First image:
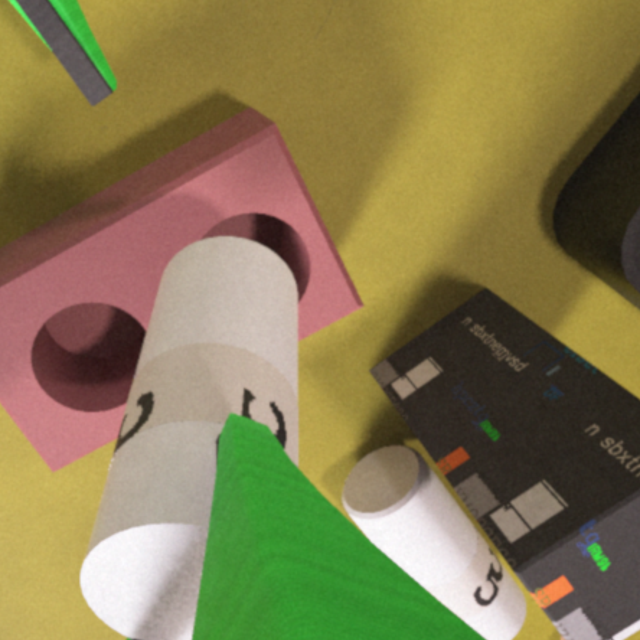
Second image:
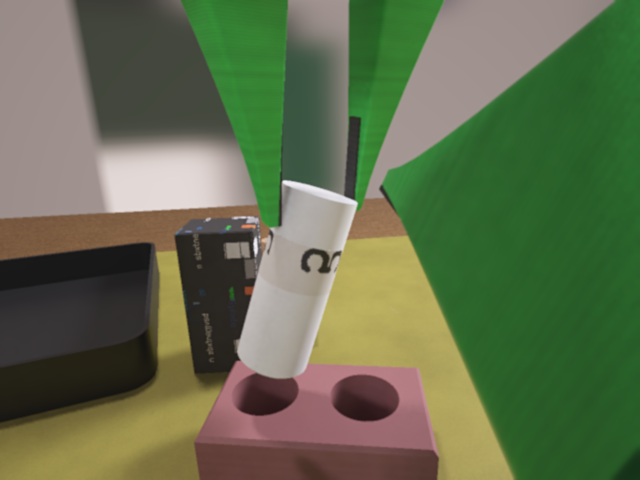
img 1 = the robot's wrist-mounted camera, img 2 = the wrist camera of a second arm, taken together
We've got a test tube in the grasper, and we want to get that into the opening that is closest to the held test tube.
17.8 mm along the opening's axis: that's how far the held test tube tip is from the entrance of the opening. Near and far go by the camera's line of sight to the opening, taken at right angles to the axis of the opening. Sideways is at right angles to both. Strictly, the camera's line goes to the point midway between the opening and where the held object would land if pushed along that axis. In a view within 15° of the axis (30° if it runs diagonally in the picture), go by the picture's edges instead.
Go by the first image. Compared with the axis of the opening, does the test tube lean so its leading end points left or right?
Right

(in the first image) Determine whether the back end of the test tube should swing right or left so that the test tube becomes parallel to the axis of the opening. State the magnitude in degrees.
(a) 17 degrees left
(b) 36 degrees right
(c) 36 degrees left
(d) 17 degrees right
d

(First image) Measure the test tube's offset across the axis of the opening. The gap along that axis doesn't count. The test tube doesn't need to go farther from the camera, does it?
Yes, it does.

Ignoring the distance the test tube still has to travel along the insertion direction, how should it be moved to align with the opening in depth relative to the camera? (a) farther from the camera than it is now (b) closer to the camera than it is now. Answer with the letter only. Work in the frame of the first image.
a

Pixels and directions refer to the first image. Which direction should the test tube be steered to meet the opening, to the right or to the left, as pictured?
It should be steered to the right.

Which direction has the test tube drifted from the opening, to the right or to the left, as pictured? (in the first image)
It has drifted to the left.

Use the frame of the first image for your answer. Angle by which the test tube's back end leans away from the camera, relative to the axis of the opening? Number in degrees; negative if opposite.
+8

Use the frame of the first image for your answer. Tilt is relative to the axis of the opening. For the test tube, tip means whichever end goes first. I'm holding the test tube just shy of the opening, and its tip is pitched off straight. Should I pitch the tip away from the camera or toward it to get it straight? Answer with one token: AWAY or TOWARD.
AWAY
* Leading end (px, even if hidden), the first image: x=228, y=293
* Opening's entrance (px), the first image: x=250, y=273
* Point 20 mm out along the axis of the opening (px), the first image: x=270, y=310
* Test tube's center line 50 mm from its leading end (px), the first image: x=196, y=533
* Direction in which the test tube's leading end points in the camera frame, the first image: [0.10, -0.57, 0.81]
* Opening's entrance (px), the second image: x=265, y=391
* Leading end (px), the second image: x=271, y=358
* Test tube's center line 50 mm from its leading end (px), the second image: x=312, y=217
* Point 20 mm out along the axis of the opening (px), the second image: x=261, y=343
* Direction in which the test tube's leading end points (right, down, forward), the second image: [-0.28, 0.94, 0.21]
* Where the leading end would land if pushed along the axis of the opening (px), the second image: x=275, y=403
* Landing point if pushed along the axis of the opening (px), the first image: x=215, y=261
